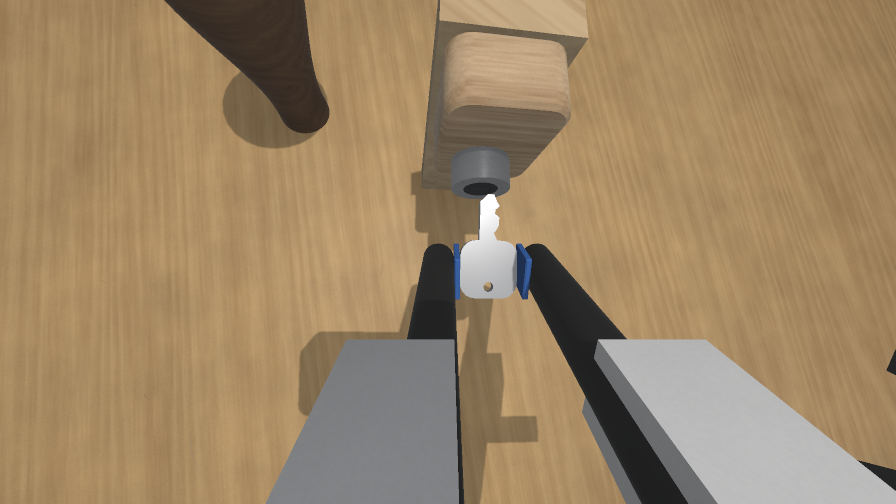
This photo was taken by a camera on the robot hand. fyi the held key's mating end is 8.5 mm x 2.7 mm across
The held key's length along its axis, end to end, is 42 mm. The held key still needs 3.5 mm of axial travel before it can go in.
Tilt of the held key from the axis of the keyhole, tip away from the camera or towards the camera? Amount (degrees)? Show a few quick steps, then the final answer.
If it were straight, the held key would be seen about 70° from end-on
It's seen about 81° from end-on
Its tail end leans 81 - 70 = 11° away from the camera, so its tip points towards the camera
Answer: towards, 11°

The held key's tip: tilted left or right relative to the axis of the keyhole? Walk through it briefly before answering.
Tip at x=490, y=194
30 mm back along its center line: x=487, y=267
If it were straight, that would be at x=492, y=267
The difference has a component of 4.2 px left
At about 2.51 px/mm, that's 4.2 / 2.51 = 1.7 mm
Its tail end leans asin(1.7 / 30) = 3° that way, so its tip points right
Answer: right

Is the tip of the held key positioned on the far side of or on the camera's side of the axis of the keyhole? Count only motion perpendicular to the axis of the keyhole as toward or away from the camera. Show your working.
Tip at x=490, y=194, keyhole at x=480, y=189
Gap along the axis ≈ 3.5 mm
Pushed straight in, it lands at x=490, y=186
Its miss has a component of 2.3 px towards the camera
Scale that way ≈ 0.9 px/mm
Offset = 2.3 / 0.9 = 2.6 mm
Answer: camera's side
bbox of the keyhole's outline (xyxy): [469, 187, 491, 191]
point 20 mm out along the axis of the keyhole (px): x=481, y=235
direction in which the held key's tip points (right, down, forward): [0.03, -1.00, -0.04]
